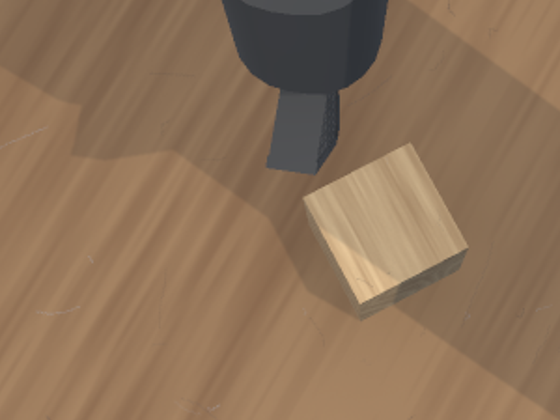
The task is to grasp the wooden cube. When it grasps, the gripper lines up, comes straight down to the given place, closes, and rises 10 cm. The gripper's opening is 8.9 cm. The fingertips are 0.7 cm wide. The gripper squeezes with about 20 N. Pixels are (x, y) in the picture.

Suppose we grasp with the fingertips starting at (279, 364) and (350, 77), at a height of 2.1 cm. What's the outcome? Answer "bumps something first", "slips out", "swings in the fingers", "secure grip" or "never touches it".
slips out
